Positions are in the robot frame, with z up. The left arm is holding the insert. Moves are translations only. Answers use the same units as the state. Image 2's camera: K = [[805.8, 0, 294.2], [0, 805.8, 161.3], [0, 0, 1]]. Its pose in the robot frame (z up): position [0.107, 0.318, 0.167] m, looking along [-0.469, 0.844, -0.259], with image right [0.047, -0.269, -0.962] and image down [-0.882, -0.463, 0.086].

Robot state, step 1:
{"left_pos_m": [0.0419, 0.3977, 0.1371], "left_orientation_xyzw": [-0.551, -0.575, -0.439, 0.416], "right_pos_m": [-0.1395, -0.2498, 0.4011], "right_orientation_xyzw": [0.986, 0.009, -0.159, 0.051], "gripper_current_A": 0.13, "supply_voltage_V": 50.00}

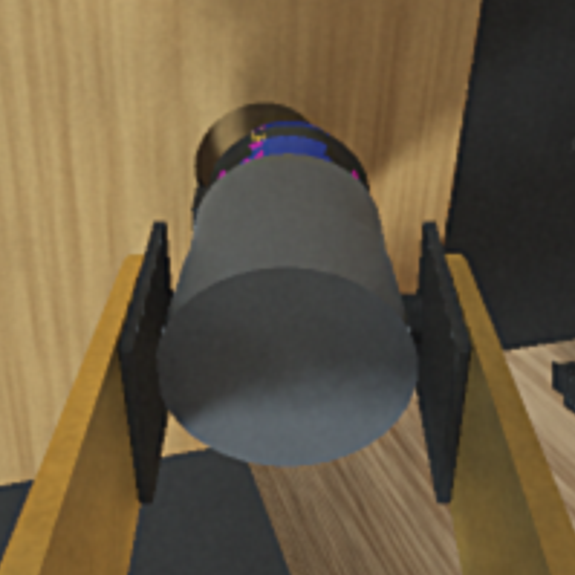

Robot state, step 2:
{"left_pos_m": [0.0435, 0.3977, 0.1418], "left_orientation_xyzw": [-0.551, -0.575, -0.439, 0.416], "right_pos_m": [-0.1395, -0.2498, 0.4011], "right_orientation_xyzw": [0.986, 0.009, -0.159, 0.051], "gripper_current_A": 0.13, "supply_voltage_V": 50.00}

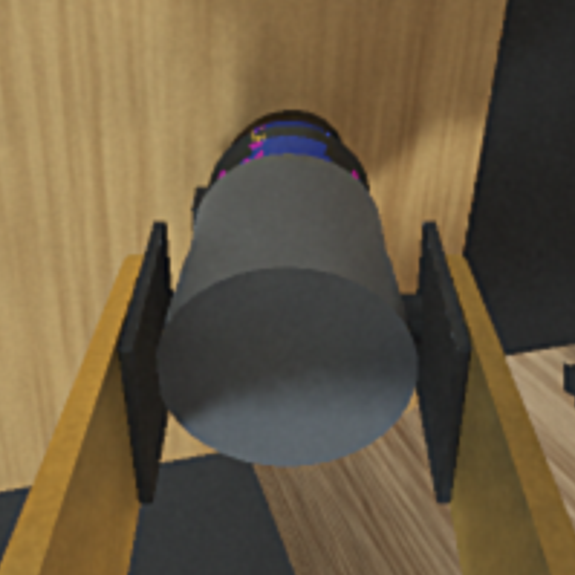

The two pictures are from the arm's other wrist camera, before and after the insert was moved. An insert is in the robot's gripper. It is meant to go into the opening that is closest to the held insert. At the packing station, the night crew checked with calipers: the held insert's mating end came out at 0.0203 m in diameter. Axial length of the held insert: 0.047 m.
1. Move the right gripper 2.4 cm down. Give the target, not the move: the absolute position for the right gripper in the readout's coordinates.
[-0.1395, -0.2498, 0.3771]
